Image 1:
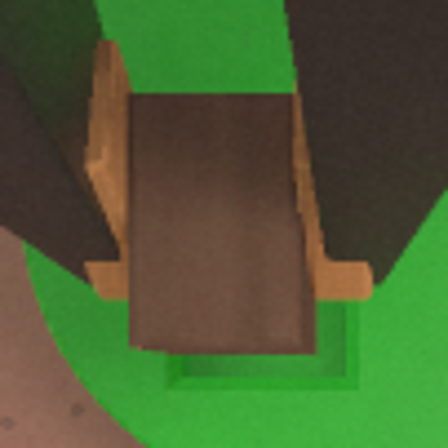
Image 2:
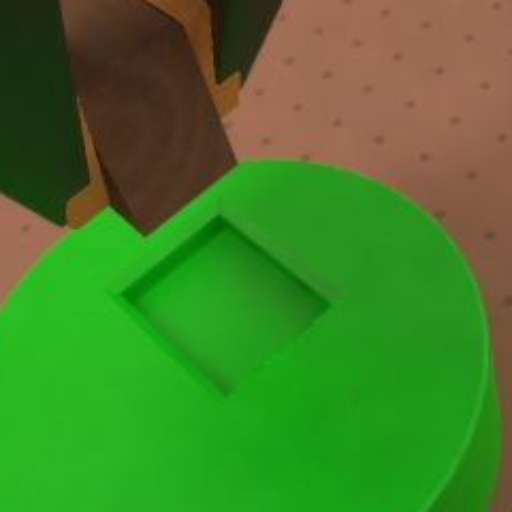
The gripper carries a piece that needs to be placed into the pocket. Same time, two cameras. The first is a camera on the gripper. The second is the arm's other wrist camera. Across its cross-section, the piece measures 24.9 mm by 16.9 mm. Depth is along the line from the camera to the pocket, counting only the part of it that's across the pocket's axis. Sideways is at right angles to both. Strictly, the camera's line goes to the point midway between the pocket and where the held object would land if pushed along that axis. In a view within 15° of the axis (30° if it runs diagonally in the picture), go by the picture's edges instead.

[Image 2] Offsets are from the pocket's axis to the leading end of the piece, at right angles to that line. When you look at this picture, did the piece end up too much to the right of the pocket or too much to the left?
left
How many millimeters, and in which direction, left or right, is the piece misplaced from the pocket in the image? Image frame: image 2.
1.6 mm, left
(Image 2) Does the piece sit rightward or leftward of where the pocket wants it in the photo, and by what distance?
Leftward, 1.6 mm
